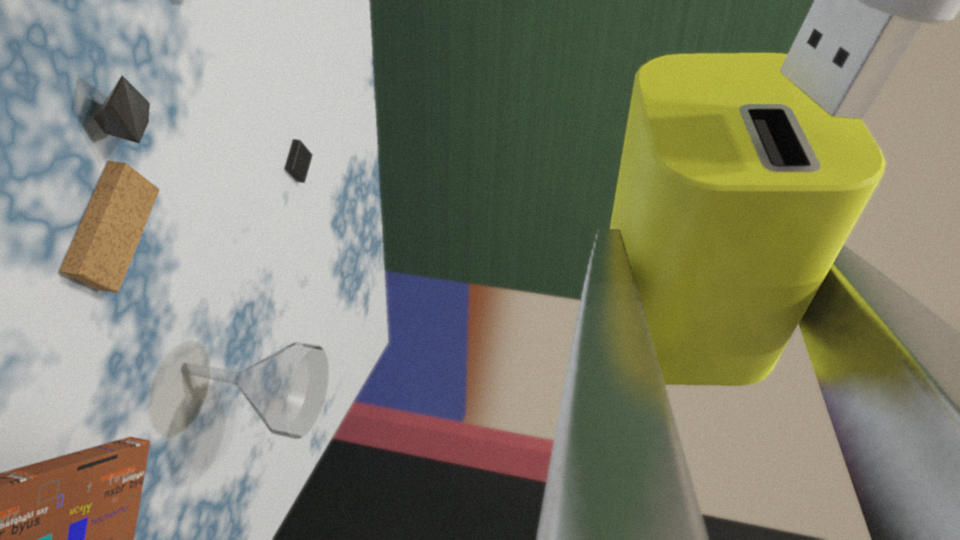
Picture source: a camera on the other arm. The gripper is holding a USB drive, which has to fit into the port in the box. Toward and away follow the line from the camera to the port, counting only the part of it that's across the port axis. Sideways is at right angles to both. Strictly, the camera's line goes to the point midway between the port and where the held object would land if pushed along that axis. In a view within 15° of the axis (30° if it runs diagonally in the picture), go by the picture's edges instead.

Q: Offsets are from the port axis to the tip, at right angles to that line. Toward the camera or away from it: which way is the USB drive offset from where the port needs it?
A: Away

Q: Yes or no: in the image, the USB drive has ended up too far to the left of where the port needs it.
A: No

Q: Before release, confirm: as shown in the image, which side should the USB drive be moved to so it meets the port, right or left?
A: Left

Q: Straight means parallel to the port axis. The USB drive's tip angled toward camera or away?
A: toward

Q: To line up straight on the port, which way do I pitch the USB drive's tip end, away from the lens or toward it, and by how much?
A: Away from the lens, 12°

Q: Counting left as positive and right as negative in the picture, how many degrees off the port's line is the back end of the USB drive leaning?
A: -6°

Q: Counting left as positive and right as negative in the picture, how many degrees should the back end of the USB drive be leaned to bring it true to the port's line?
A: 6°
